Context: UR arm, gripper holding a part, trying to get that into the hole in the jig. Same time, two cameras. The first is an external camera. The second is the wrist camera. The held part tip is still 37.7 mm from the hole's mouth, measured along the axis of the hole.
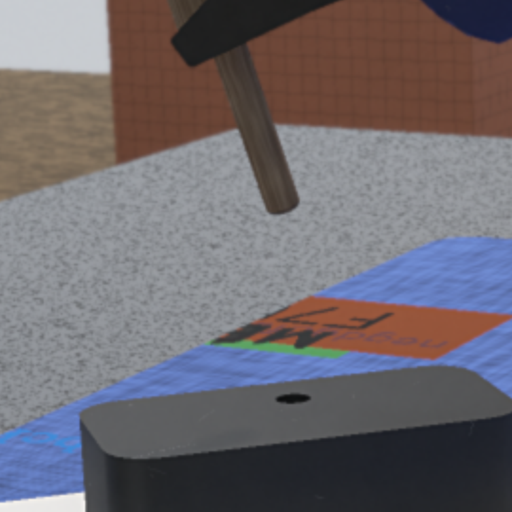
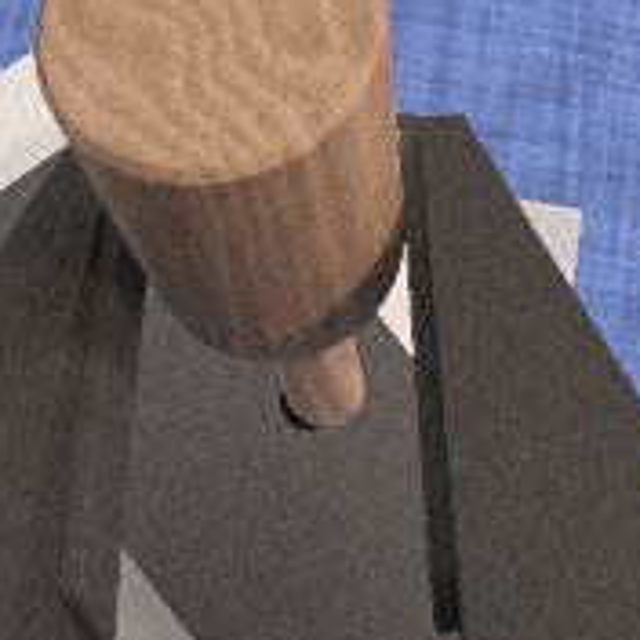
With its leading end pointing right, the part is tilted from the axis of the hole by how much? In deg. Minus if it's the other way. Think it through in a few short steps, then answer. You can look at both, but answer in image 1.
Leading end at (285, 210)
30 mm back along its center line: (234, 64)
If it were straight, that would be at (278, 55)
The difference has a component of 43.9 px left
At about 5.28 px/mm, that's 43.9 / 5.28 = 8.3 mm
Its back end leans asin(8.3 / 30) = 16° that way, so its leading end points right
So: 16
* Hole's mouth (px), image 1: (293, 398)
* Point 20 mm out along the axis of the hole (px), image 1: (288, 299)
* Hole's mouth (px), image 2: (309, 400)
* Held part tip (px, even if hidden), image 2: (326, 392)
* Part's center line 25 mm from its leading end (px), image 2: (294, 295)
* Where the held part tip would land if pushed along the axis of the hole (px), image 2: (309, 400)
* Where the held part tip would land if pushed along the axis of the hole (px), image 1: (293, 398)
